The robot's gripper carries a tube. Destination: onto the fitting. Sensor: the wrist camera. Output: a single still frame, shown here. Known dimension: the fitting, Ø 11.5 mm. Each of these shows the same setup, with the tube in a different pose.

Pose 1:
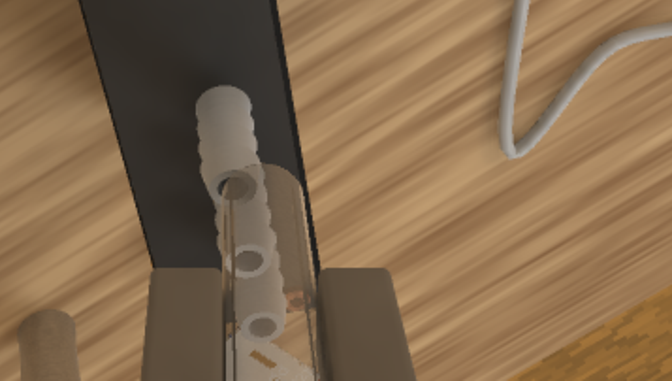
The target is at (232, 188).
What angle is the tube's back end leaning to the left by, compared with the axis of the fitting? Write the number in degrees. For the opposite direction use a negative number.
3

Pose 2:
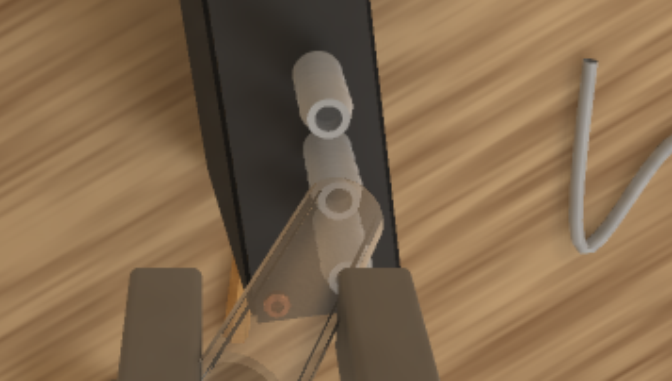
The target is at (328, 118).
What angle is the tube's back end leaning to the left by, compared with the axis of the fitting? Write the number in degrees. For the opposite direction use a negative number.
22

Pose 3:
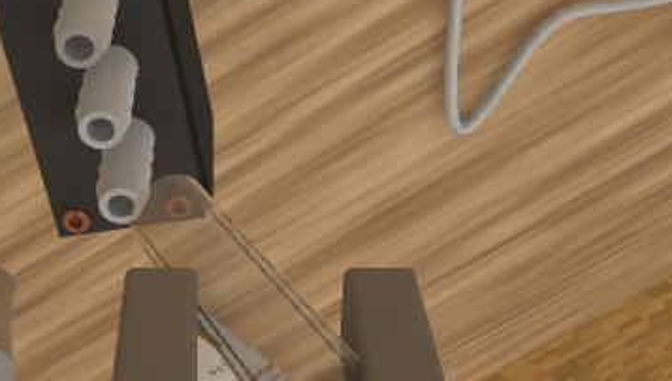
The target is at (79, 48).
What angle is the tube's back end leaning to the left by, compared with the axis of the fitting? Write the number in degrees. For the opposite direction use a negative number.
-27

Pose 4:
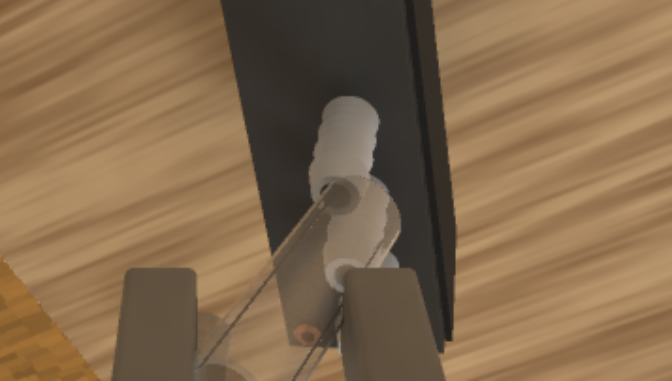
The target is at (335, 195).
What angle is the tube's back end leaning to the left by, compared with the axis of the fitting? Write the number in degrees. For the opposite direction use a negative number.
16
